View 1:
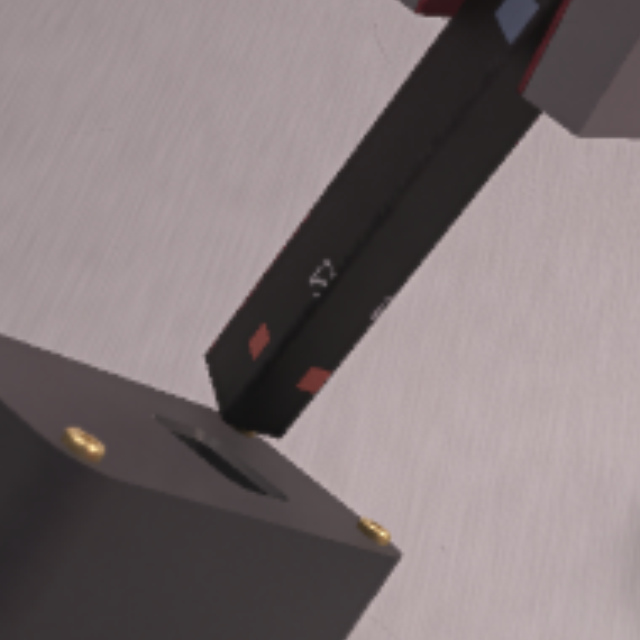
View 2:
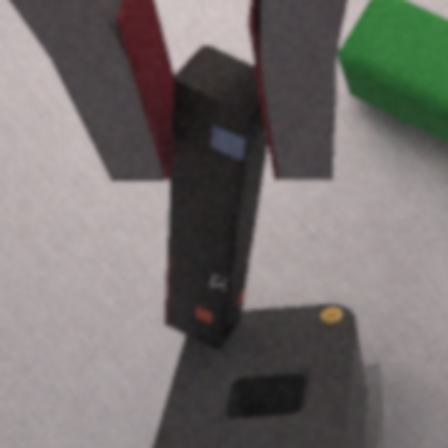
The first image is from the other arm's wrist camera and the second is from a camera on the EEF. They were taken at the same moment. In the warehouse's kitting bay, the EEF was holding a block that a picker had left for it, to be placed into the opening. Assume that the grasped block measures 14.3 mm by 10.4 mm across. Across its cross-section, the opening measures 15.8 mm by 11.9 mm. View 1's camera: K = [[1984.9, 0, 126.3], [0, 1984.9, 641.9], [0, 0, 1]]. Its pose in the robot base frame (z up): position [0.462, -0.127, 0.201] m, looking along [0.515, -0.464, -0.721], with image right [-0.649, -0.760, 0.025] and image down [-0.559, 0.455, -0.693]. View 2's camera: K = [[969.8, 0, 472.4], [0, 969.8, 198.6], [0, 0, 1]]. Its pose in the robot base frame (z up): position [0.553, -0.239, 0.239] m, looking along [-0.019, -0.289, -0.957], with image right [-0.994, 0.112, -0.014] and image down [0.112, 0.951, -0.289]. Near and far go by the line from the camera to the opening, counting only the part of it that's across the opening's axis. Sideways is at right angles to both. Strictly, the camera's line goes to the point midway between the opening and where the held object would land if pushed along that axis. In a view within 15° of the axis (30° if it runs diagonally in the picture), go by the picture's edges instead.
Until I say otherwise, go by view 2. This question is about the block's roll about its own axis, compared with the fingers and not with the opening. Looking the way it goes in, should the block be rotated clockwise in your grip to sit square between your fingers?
No
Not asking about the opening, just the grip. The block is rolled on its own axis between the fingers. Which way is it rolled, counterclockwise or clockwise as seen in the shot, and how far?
Clockwise, 23°
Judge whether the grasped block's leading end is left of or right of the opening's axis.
left
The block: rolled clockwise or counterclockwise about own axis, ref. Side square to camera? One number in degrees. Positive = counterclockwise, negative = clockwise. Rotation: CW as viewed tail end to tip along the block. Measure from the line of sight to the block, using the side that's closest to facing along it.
-25
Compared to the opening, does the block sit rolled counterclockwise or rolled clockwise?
clockwise
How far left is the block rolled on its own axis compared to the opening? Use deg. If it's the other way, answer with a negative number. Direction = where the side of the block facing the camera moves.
21
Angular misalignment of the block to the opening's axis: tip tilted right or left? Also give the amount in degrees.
left, 11°
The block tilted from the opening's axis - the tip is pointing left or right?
left
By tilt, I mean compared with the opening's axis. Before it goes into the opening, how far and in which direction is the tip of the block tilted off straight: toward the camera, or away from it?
22° away from the camera
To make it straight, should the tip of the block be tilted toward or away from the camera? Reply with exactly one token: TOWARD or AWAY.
TOWARD
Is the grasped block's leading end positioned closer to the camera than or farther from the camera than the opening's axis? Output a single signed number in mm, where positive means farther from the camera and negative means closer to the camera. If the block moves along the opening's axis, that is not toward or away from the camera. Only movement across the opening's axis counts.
23
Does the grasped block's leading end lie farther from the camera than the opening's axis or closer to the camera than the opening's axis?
farther
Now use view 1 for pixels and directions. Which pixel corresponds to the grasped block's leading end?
(243, 396)
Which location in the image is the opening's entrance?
(221, 457)
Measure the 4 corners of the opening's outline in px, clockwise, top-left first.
(155, 416), (207, 434), (287, 498), (236, 483)
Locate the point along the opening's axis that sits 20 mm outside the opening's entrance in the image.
(306, 322)
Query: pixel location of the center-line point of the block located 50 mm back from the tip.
(455, 118)
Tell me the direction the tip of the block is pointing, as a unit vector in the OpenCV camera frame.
[-0.48, 0.59, 0.65]
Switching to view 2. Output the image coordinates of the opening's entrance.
(265, 391)
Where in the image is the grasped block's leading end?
(203, 320)
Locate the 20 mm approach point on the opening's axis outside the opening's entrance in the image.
(247, 318)
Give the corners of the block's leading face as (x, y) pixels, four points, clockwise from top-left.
(186, 289), (243, 316), (220, 352), (161, 324)
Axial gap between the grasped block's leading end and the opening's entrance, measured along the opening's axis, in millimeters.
4 mm
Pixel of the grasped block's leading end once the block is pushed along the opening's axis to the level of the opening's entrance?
(207, 335)
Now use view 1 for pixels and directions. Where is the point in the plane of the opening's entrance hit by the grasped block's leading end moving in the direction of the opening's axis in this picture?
(225, 423)
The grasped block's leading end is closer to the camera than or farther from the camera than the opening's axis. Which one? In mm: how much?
farther, 24 mm
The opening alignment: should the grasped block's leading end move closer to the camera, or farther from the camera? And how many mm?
closer, 24 mm
